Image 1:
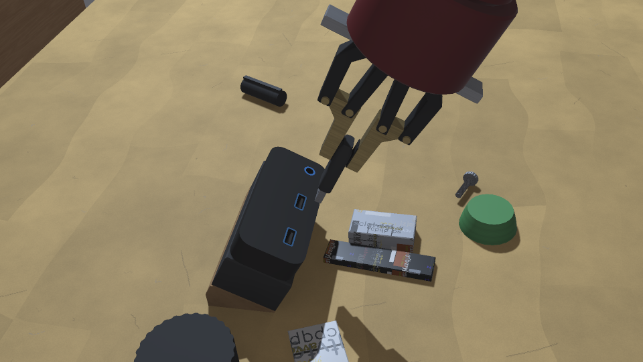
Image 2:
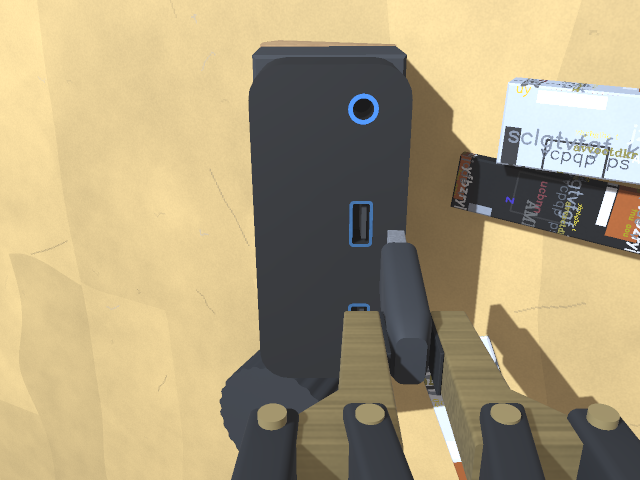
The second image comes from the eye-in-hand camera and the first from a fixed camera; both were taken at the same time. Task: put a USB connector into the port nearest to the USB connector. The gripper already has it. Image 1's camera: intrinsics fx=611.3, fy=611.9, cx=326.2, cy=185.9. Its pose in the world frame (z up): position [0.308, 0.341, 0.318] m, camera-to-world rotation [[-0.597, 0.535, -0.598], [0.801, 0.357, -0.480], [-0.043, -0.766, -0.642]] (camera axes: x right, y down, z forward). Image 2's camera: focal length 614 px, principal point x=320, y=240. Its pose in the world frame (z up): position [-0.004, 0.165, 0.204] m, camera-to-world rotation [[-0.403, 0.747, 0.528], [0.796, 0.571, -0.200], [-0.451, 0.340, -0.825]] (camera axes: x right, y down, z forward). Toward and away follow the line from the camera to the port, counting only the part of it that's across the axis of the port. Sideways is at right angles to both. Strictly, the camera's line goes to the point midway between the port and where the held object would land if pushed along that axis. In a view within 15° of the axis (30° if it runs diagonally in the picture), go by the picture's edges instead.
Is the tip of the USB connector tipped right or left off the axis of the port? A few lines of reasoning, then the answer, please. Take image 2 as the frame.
Tip at x=394, y=250
50 mm back along its center line: x=410, y=357
If it were straight, that would be at x=423, y=351
The difference has a component of 15.0 px left
At about 5.16 px/mm, that's 15.0 / 5.16 = 2.9 mm
Its tail end leans asin(2.9 / 50) = 3° that way, so its tip points right
Final answer: Right
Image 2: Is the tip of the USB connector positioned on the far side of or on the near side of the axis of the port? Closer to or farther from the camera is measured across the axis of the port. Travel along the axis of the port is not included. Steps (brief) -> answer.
Image 2: tip at x=394, y=250, port at x=360, y=224
Image 1: tip at x=319, y=196, port at x=300, y=201
Let g be the gap along the axis, d the offset away from image 2's camera, and s the offset to the right in image 2
s ≈ 7.6 mm
In image 2 it looks 8.5 mm out along the axis: 0.36 g + 0.93 d - 0.06 s = 8.5
In image 1 it looks 9.4 mm out along the axis: 0.74 g - 0.62 d + 0.27 s = 9.4
Solving: g = 13.6 mm, d = 4.4 mm
Final answer: Far side
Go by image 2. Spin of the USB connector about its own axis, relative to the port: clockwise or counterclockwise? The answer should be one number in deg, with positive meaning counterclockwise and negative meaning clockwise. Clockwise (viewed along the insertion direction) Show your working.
Across its tip, its midline runs from x=386, y=250 to x=403, y=250
Matched to the port, that would run from x=386, y=250 to x=403, y=250
So it's rolled about 0°
Final answer: 0
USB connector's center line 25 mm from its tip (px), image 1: x=333, y=170
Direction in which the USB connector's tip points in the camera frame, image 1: [-0.35, 0.65, 0.67]
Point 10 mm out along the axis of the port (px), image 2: x=363, y=237
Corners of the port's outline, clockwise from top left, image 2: x=352, y=203, x=369, y=203, x=368, y=243, x=352, y=244
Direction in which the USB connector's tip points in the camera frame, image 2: [0.05, -0.41, 0.91]
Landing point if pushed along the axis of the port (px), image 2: x=389, y=231
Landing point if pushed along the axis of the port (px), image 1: x=311, y=209
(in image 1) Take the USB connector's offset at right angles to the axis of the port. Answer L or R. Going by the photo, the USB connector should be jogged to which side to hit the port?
L
